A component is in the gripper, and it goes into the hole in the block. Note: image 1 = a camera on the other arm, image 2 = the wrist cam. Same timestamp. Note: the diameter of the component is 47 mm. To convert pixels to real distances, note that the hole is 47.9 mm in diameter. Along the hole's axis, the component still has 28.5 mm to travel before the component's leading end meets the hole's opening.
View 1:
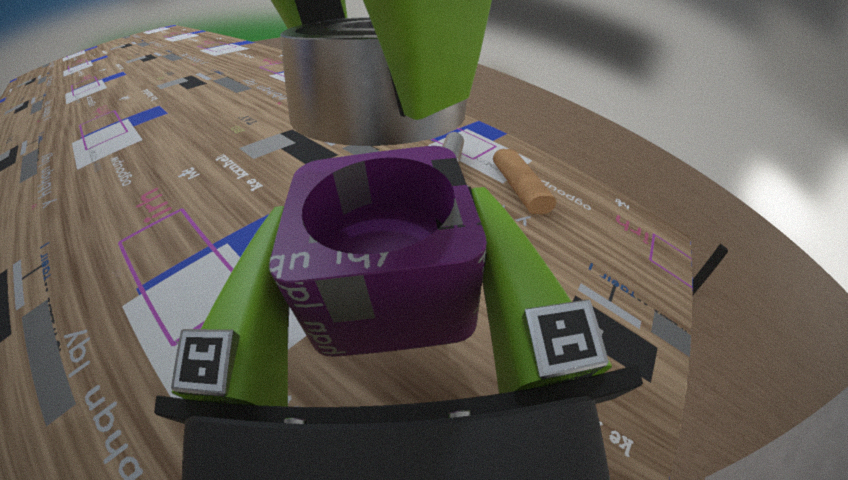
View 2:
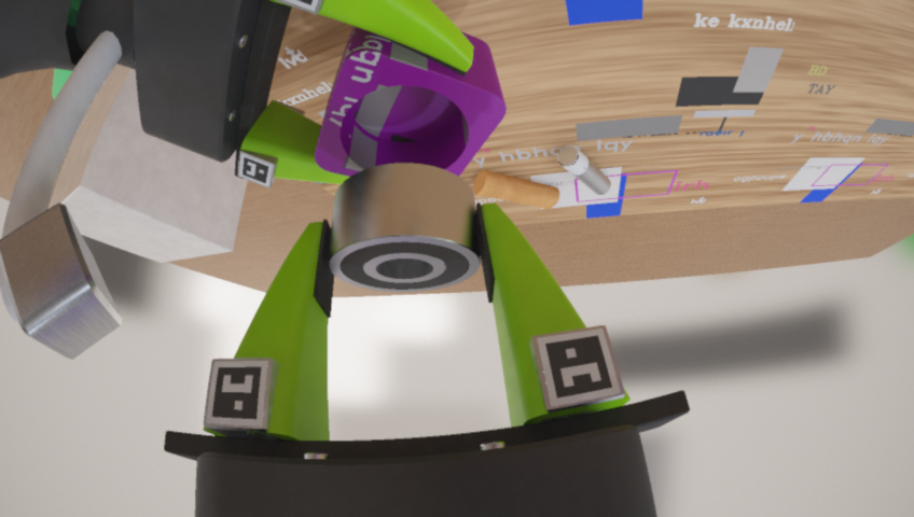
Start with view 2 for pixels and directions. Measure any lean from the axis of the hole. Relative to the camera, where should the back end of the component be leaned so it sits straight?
Toward the camera
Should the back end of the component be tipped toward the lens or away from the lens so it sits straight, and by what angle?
Toward the lens, 7°
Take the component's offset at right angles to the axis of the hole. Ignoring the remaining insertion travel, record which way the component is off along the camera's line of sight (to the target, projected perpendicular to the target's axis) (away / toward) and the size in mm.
Away, 4.3 mm
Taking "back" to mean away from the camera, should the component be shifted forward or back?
forward
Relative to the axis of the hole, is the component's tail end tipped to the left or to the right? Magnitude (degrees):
0°
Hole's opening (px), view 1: x=376, y=197
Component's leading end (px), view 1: x=377, y=108
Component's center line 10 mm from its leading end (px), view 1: x=377, y=72
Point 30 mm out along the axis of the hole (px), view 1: x=362, y=107
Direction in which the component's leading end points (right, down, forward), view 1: [-0.05, 0.75, 0.65]
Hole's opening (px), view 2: x=404, y=137
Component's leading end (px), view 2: x=404, y=205
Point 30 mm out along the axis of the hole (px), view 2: x=402, y=201
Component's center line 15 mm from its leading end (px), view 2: x=404, y=246
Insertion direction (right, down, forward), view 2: [-0.07, -0.87, 0.49]
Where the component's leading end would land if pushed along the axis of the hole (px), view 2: x=405, y=146
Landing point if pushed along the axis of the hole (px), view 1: x=388, y=192
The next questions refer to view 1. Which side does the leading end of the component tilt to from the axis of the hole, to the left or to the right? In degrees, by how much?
6° left
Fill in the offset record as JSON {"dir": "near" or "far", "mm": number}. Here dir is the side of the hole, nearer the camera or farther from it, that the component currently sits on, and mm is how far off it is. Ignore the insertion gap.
{"dir": "far", "mm": 1.7}
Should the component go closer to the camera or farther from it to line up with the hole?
Closer
